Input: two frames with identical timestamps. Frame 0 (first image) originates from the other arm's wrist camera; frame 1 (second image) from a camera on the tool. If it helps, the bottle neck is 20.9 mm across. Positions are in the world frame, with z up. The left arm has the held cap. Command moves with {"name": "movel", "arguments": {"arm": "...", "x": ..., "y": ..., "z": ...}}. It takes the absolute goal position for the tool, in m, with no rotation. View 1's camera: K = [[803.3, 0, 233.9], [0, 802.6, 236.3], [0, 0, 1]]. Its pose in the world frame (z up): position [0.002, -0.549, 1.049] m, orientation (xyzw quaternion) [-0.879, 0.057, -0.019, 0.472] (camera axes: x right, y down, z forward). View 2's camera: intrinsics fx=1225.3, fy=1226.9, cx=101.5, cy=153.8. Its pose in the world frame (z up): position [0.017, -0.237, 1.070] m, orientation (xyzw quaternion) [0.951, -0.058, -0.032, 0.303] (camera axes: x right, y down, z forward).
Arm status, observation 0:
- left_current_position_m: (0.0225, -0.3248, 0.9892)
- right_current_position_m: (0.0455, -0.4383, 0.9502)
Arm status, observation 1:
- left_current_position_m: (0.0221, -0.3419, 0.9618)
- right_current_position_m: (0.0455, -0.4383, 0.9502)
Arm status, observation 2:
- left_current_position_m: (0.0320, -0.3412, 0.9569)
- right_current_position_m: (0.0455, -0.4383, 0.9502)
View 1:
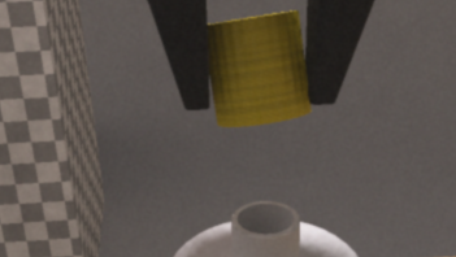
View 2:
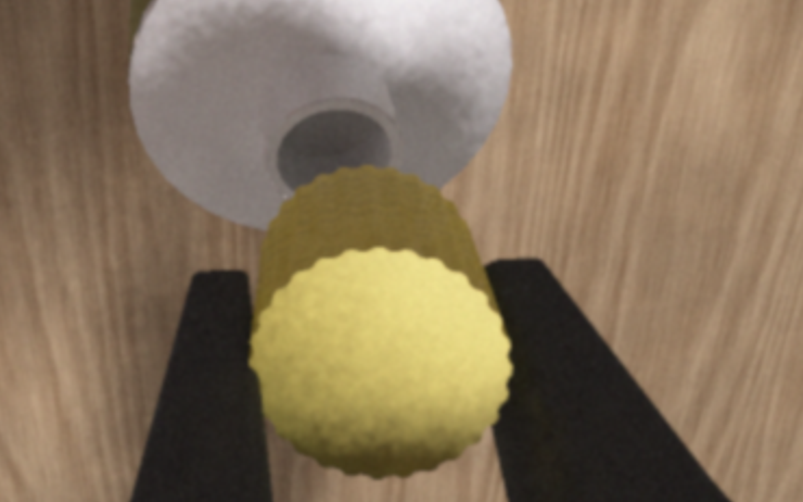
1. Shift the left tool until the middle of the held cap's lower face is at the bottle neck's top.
{"name": "movel", "arguments": {"arm": "left", "x": 0.0317, "y": -0.3462, "z": 0.9260}}
